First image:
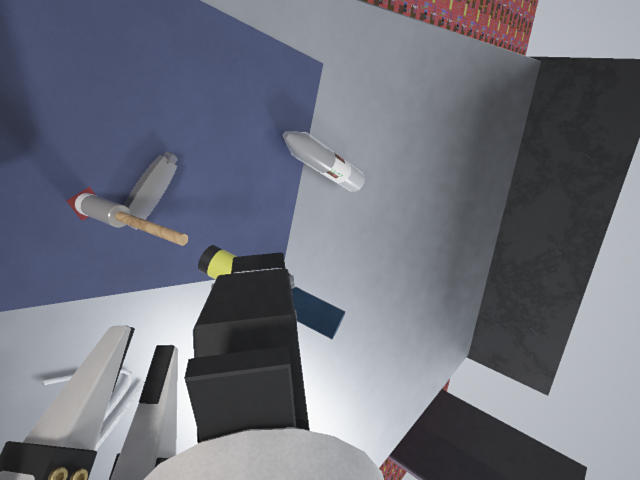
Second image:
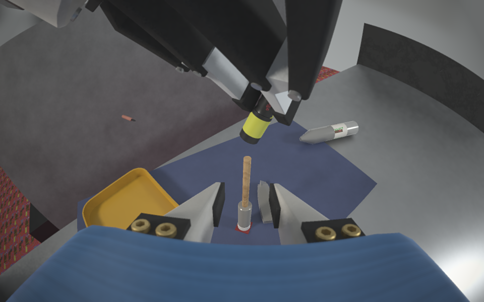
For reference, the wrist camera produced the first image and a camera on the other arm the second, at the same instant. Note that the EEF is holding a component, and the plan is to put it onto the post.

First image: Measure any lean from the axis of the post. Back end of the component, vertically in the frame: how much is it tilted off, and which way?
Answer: 6°, down
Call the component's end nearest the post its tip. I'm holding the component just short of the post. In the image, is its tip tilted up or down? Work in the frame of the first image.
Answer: Up
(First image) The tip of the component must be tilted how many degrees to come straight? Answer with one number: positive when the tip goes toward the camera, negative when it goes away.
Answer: -22°
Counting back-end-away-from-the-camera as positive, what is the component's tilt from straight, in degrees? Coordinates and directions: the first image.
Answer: 22 degrees
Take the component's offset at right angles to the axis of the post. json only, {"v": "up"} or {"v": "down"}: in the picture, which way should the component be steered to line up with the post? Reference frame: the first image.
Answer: {"v": "up"}
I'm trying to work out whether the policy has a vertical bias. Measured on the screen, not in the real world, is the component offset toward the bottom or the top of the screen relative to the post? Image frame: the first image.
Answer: Bottom
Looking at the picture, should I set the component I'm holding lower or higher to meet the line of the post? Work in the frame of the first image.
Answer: higher
